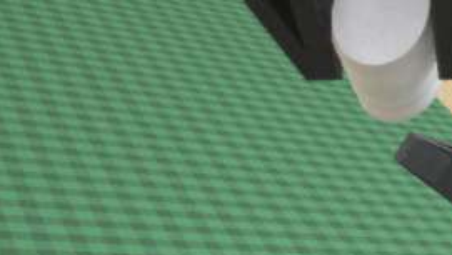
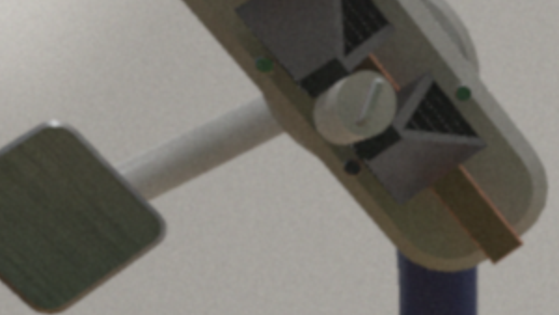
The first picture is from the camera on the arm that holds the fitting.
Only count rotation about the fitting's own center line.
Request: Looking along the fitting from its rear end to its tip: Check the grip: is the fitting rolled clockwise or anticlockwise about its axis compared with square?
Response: Clockwise
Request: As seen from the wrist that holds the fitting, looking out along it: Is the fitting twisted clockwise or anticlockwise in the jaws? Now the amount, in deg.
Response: Clockwise, 31°
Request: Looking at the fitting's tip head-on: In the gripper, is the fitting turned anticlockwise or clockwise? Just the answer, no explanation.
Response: Anticlockwise
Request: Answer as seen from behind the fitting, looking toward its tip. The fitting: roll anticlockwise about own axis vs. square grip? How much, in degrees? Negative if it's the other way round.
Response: -31
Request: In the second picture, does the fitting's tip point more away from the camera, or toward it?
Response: Toward
